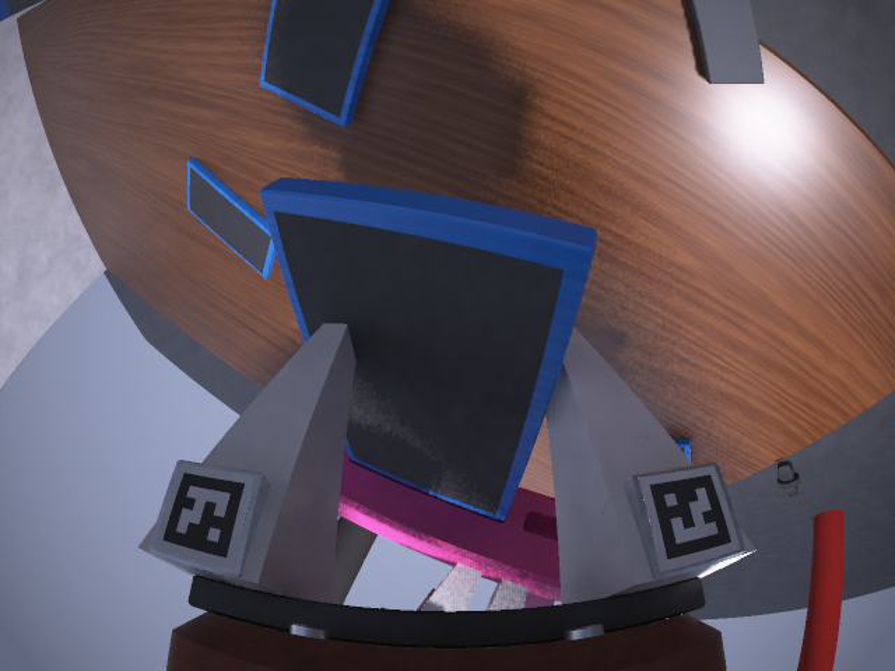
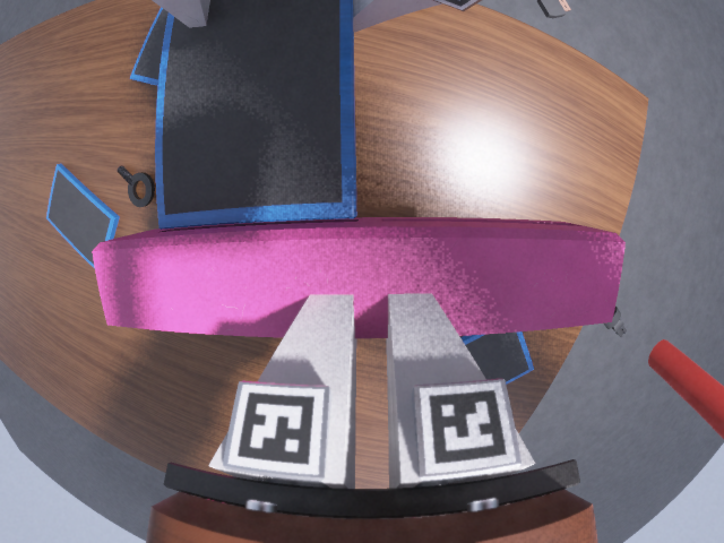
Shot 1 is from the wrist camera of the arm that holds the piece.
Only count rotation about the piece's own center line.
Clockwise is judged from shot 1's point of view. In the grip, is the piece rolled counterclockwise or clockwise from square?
Clockwise
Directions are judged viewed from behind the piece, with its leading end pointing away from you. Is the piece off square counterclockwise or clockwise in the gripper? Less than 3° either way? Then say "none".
Clockwise
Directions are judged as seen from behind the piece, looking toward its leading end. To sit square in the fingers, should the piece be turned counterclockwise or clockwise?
Counterclockwise
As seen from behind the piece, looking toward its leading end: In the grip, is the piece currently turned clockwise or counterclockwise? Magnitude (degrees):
Clockwise, 23°
